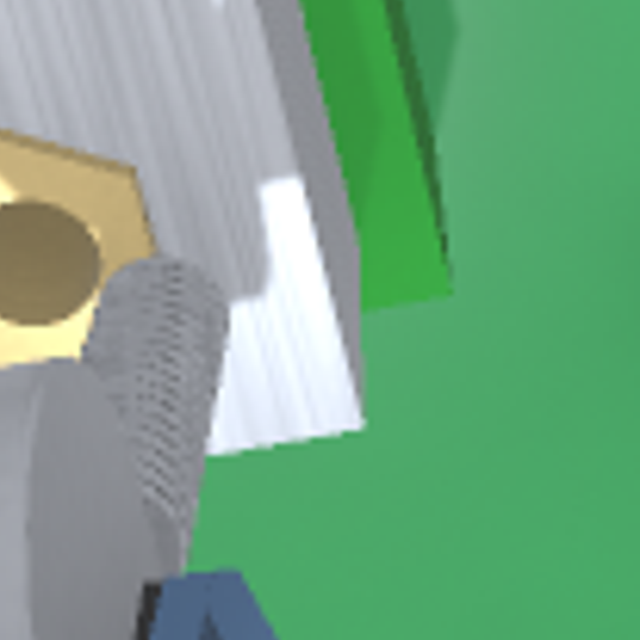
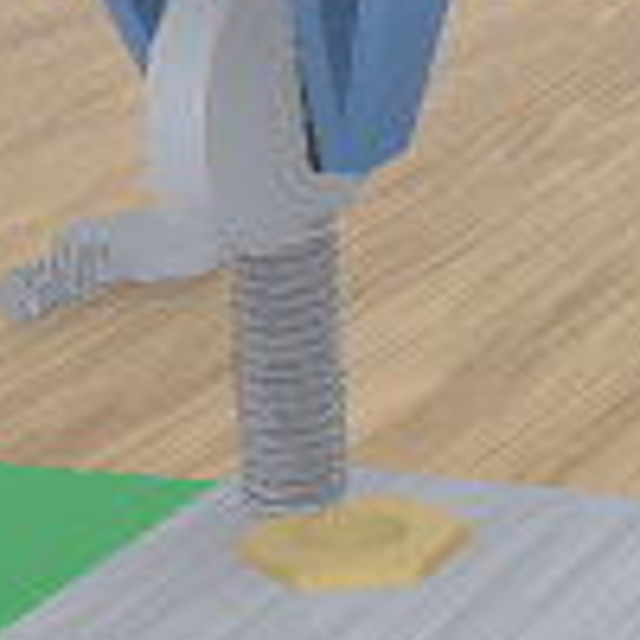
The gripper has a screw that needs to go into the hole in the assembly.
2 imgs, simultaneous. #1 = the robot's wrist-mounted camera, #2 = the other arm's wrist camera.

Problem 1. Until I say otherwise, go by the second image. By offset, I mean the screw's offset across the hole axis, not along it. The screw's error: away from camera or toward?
Away from the camera.

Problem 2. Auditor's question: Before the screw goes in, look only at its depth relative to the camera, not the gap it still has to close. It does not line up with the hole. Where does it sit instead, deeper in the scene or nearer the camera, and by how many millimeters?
Deeper in the scene, 7.3 mm

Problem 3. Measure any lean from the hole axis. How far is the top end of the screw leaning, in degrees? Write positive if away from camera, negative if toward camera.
-2°

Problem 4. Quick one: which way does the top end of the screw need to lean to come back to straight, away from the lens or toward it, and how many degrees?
Away from the lens, 2°
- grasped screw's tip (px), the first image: (163, 313)
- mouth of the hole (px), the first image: (30, 263)
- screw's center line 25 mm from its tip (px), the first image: (91, 606)
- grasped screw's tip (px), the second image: (295, 496)
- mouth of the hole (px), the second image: (351, 532)
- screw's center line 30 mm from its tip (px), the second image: (274, 93)
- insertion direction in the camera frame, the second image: [0.11, 0.95, 0.29]
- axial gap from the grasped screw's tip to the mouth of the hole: 0.3 mm
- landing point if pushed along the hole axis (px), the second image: (295, 500)
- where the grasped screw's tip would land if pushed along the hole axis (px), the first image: (163, 310)
